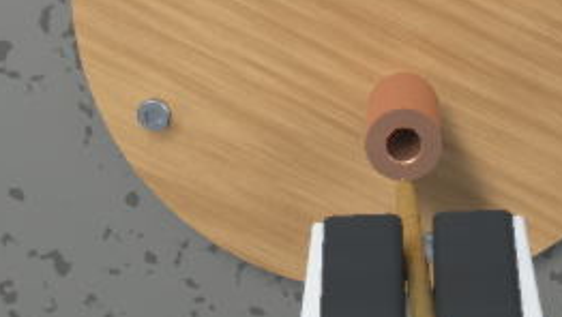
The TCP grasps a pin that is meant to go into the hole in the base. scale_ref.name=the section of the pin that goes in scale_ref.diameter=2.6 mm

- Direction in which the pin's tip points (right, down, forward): [0.02, -0.45, 0.89]

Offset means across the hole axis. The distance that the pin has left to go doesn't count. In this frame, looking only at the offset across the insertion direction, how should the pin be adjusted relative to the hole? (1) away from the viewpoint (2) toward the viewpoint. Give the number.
2
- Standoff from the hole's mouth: 8.8 mm
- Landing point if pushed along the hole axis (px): (403, 155)

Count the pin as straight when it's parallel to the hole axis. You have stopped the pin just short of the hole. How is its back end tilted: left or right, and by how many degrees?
Right, 3°

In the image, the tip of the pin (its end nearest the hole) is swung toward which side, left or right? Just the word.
left

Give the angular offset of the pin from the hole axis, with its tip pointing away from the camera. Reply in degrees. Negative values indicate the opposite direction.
-1
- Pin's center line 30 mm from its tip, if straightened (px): (404, 283)
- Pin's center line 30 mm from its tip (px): (419, 288)
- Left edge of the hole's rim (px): (385, 145)
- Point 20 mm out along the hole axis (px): (403, 202)
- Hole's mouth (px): (403, 145)
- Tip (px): (403, 179)
